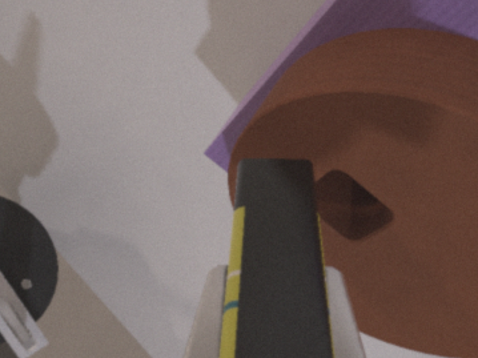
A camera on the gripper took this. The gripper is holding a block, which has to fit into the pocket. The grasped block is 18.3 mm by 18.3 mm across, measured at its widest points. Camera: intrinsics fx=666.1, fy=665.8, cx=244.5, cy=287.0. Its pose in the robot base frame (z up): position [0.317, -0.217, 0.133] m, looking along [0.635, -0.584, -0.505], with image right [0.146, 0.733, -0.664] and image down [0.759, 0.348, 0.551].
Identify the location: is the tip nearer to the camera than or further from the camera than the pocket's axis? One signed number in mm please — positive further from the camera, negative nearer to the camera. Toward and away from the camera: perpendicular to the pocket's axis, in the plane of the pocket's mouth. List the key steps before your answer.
Tip at (274, 192), pocket at (344, 208)
Gap along the axis ≈ 16.6 mm
Pushed straight in, it lands at (302, 148)
Its miss has a component of 31.9 px nearer to the camera
Scale that way ≈ 2.39 px/mm
Offset = 31.9 / 2.39 = 13.3 mm
Answer: -13.3
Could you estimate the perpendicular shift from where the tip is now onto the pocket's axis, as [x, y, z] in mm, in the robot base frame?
[20.1, 7.6, -6.2]
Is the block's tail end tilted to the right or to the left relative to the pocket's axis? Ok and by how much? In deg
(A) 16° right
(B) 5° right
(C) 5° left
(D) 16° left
A
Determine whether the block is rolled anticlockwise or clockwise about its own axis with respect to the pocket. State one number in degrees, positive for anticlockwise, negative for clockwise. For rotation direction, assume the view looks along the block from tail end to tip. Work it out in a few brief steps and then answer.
Across its tip, its midline runs from (238, 191) to (311, 192)
Matched to the pocket, that would run from (244, 172) to (304, 211)
So it's rolled about 35° anticlockwise
Answer: 35
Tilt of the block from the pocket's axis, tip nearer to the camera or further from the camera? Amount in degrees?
Further, 29°
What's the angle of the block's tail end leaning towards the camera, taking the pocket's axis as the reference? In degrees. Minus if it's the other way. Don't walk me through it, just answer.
29
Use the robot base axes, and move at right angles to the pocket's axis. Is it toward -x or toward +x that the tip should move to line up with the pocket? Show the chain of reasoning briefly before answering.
Move to the right ≈ 17.9 mm, along [0.49, 0.82, -0.29]
Move further from the camera ≈ 13.4 mm, along [0.84, -0.53, -0.08]
x: 17.9 × 0.49 + 13.4 × 0.84 = 20.0 mm
Answer: +x
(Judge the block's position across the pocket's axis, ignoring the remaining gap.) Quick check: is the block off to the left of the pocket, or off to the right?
It's off to the left.
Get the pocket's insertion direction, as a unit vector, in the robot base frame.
[-0.22, -0.20, -0.95]
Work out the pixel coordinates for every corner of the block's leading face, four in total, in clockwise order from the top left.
(237, 157), (314, 158), (309, 224), (238, 223)
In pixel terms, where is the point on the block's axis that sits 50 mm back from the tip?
(275, 317)
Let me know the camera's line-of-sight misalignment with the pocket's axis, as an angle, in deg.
52°
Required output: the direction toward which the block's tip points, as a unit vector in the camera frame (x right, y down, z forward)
[0.03, -0.58, 0.81]
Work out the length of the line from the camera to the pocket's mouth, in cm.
18.8 cm
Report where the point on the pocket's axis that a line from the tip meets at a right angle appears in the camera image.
(320, 252)
